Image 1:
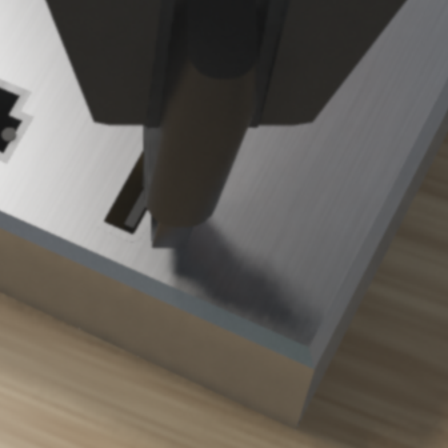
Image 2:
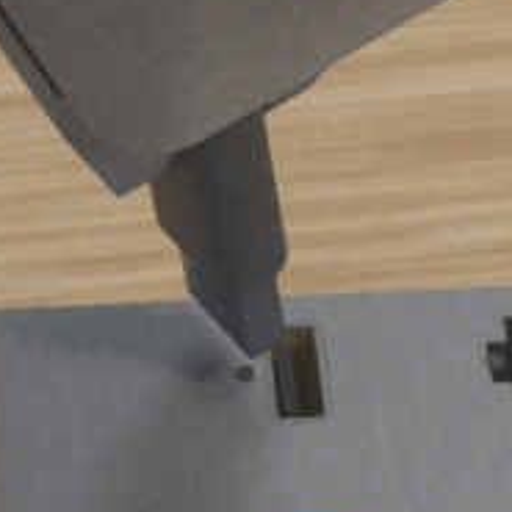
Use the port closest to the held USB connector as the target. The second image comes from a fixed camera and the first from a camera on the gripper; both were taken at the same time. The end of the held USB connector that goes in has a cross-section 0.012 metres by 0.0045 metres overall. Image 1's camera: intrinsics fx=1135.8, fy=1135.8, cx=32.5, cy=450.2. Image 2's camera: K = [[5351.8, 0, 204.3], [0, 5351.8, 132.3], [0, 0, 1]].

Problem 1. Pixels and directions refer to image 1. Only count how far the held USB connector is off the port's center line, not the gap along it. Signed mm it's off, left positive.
-4 mm
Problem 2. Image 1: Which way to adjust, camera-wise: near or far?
Far.
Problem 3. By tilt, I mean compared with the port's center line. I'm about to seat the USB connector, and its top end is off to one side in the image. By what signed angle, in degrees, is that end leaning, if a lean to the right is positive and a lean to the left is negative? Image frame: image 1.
8°
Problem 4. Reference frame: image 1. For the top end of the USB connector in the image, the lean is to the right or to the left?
right
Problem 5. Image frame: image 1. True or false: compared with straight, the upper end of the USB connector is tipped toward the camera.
True
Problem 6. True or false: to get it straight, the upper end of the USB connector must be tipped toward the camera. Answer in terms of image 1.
False
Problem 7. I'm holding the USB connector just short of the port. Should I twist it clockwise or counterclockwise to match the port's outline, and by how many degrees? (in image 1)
Clockwise, 28 degrees.
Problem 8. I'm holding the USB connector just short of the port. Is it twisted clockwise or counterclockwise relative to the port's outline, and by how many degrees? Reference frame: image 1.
Counterclockwise, 28 degrees.
